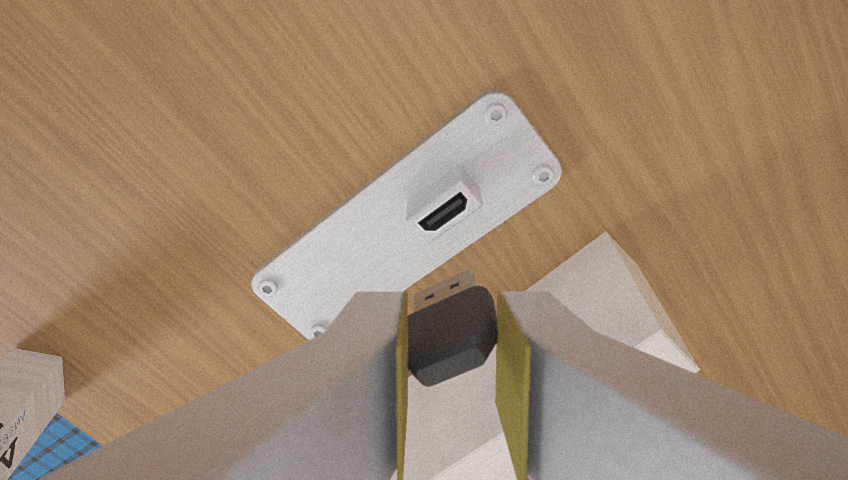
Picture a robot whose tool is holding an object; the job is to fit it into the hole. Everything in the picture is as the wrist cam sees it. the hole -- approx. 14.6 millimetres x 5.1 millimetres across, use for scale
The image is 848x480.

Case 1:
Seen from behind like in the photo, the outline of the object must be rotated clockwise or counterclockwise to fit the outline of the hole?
counterclockwise
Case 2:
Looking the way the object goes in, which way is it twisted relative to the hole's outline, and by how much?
Clockwise, 11°
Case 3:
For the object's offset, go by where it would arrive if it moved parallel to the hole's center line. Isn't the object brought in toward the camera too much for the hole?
No
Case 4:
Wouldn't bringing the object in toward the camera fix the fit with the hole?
Yes
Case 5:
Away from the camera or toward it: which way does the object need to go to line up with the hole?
toward
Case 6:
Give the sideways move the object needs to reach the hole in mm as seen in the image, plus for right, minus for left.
+0.8 mm
